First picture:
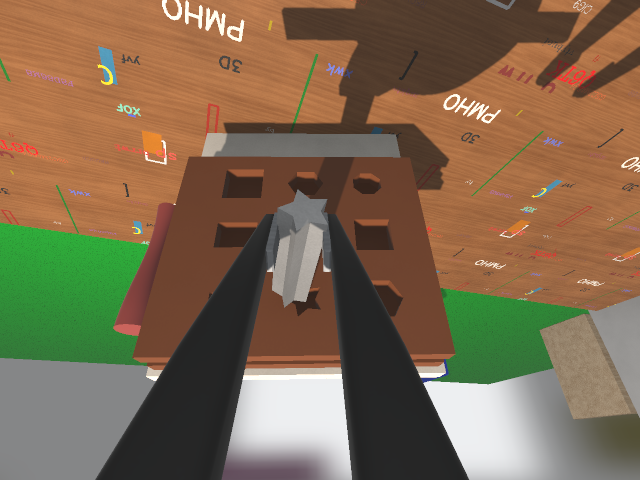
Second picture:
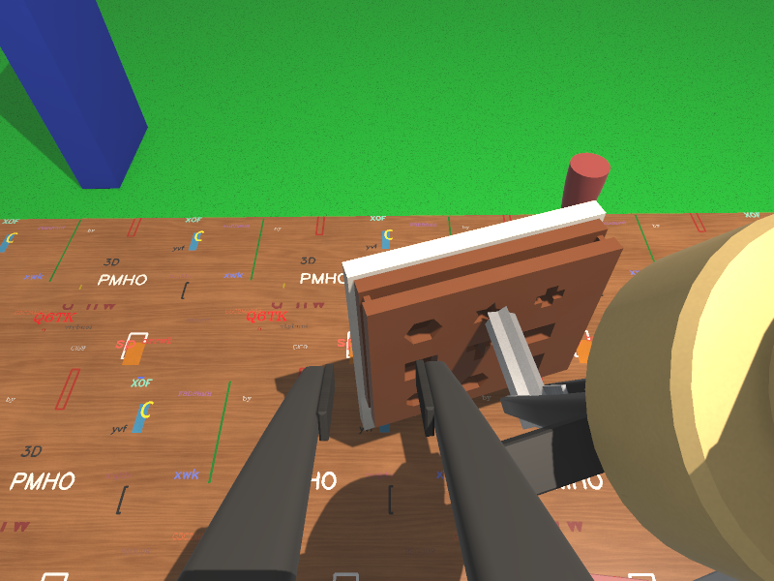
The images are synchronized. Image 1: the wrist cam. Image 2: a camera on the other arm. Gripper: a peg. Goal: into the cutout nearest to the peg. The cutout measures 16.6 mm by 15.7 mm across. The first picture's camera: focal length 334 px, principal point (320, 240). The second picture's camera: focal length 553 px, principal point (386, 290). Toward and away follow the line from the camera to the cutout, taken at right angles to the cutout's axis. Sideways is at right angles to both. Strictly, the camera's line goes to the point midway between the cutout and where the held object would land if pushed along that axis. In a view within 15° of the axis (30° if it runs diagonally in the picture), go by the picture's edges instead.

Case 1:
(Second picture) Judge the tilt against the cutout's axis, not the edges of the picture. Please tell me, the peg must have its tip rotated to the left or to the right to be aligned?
To the left.

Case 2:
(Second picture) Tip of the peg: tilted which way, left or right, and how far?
7° to the right

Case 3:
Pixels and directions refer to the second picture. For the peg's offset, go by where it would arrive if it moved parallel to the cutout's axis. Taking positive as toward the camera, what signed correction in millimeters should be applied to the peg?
+5.2 mm

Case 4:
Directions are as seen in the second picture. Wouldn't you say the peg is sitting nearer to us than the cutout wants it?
No

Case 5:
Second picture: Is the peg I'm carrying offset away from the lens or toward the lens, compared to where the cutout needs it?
It's offset away from the lens.

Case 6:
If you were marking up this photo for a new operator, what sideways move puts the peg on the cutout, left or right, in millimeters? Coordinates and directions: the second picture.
Left, 4.2 mm

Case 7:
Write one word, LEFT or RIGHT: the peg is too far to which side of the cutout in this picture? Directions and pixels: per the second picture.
RIGHT

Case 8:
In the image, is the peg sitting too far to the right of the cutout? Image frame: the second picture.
Yes
